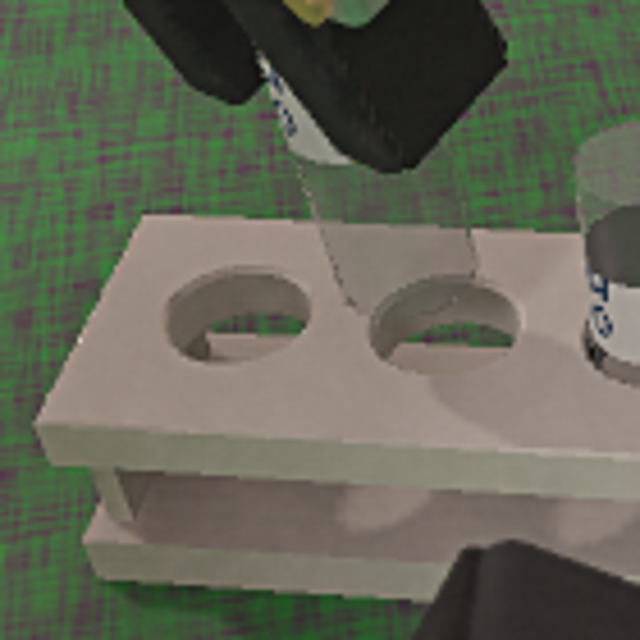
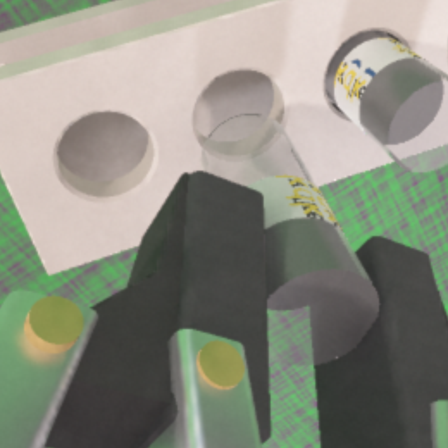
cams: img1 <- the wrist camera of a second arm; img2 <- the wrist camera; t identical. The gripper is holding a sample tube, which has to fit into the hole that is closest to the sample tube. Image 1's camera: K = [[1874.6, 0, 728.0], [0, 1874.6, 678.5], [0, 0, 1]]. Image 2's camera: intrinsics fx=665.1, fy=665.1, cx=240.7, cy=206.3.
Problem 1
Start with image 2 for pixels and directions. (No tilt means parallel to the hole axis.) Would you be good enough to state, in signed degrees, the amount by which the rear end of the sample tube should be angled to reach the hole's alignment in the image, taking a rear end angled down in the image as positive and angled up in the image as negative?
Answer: -2°
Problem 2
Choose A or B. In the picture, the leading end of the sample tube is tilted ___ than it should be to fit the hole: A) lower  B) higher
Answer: B
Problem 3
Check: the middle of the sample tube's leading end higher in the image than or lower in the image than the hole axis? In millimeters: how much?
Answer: 2.9 mm lower
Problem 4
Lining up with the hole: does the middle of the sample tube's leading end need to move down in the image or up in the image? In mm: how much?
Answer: 2.9 mm up
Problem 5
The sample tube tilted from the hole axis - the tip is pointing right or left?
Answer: Right
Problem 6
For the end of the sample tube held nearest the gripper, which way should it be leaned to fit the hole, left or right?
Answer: right
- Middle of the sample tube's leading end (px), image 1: [411, 280]
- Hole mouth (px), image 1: [447, 323]
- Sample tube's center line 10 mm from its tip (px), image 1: [387, 202]
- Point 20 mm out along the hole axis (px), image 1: [418, 169]
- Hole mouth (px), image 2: [241, 115]
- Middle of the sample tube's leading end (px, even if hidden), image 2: [245, 152]
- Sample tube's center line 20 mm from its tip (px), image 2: [275, 221]
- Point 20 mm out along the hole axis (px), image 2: [280, 170]
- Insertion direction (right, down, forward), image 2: [-0.28, -0.51, 0.81]
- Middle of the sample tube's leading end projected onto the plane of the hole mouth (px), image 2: [232, 132]
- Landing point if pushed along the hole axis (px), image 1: [422, 337]
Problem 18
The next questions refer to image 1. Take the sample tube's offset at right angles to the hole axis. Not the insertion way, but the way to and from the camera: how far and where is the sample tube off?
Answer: 1.7 mm too close to the camera
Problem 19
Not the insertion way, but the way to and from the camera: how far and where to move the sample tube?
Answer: 1.7 mm farther from the camera
